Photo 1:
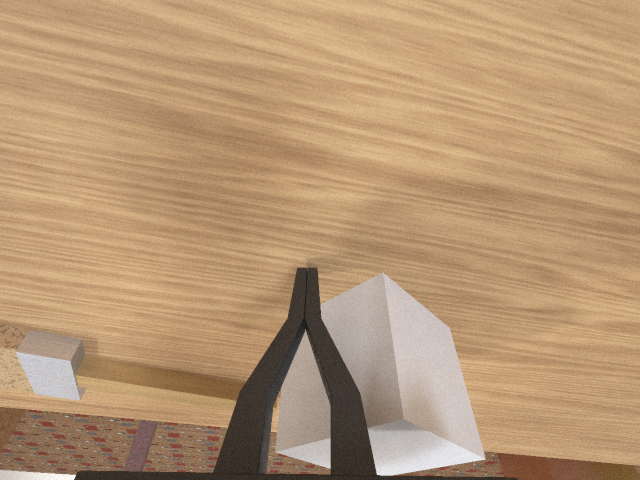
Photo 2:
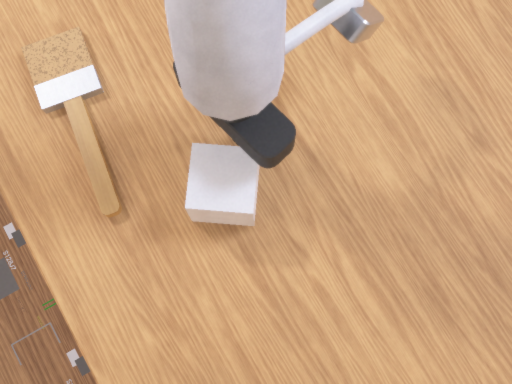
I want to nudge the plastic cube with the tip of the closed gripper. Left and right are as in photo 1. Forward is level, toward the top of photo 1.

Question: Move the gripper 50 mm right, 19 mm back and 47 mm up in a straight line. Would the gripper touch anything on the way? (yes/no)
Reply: yes
